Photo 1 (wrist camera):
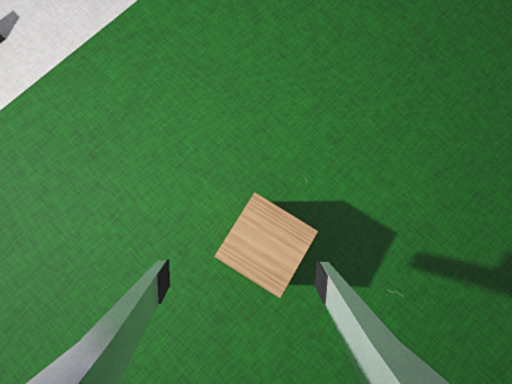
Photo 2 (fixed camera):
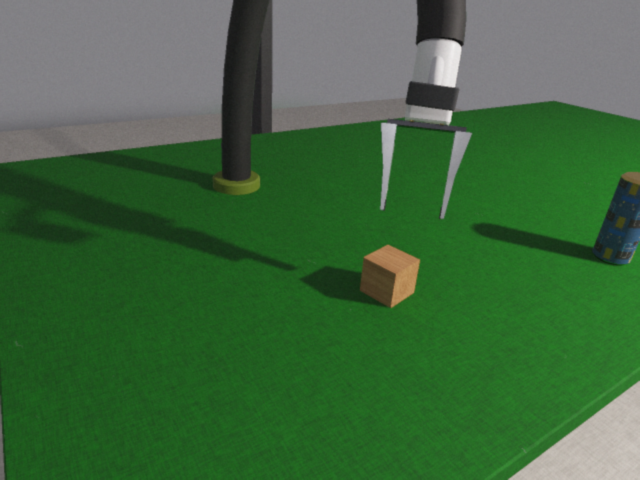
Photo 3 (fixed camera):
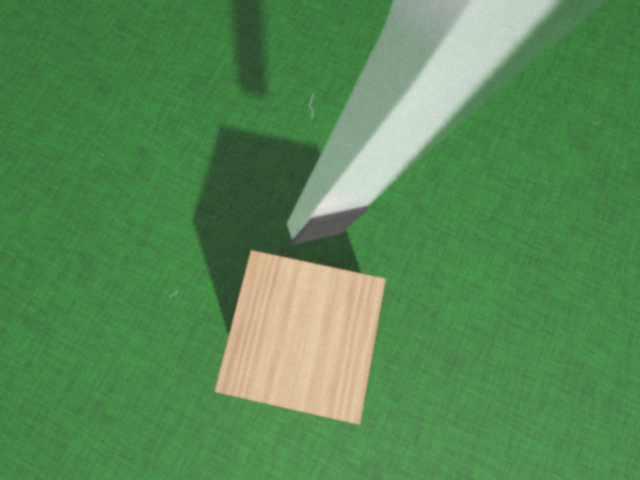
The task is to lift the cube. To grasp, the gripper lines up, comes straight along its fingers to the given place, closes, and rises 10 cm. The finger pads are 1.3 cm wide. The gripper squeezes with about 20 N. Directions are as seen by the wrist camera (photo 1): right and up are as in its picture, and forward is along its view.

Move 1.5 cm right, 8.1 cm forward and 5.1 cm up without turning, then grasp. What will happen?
The fingers miss it, and close on air.

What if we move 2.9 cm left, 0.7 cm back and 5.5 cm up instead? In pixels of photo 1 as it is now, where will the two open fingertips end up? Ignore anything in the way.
(96, 146) and (252, 149)

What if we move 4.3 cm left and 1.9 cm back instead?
(39, 287) and (215, 288)
